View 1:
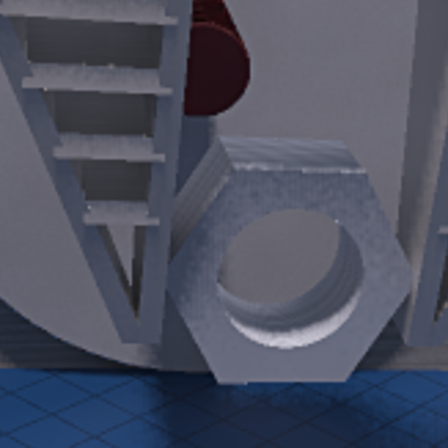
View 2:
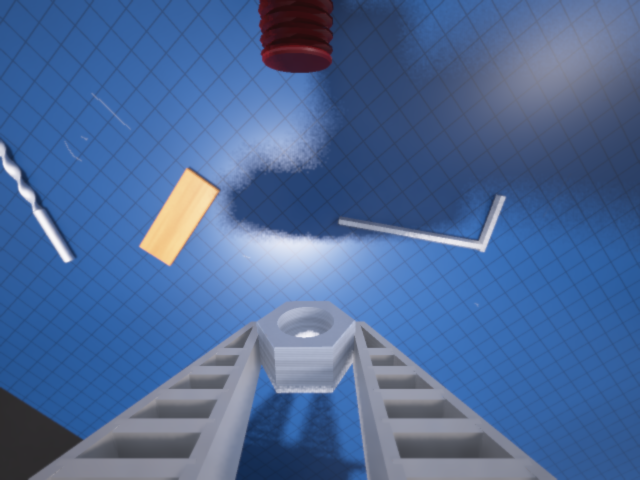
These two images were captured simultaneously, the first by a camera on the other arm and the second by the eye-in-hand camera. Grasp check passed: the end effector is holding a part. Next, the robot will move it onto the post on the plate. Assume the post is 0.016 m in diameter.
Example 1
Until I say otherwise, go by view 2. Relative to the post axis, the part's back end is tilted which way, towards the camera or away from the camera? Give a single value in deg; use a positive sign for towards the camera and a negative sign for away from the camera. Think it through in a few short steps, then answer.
If it were straight, the part would be seen about 124° from end-on
It's seen about 121° from end-on
Its back end leans 124 - 121 = 3° towards the camera, so its leading end points away from the camera
=> 3
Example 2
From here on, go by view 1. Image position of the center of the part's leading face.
(271, 239)
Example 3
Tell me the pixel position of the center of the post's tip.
(202, 71)
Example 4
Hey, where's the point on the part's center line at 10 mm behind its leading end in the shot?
(285, 268)
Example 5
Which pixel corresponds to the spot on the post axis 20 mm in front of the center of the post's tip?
(218, 112)
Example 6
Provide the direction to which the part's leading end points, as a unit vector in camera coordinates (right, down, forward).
[-0.26, -0.33, 0.91]
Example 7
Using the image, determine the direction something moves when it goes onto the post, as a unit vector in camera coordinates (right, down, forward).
[-0.24, -0.39, 0.89]
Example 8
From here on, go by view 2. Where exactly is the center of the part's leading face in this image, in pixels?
(305, 320)
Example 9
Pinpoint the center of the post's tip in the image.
(297, 64)
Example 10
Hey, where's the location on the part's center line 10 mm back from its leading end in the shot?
(306, 349)
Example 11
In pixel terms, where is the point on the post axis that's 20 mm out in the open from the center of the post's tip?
(299, 158)
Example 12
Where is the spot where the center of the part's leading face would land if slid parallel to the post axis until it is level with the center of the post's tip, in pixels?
(301, 64)
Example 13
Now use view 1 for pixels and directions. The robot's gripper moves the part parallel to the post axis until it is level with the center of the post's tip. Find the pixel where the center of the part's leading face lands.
(207, 74)
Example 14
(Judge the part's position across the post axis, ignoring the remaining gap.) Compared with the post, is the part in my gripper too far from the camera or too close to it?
It's too far from the camera.
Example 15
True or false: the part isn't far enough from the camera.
False
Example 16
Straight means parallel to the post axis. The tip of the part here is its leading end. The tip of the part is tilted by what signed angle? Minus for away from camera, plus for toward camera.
-3°
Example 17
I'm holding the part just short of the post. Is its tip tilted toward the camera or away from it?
Away from the camera.
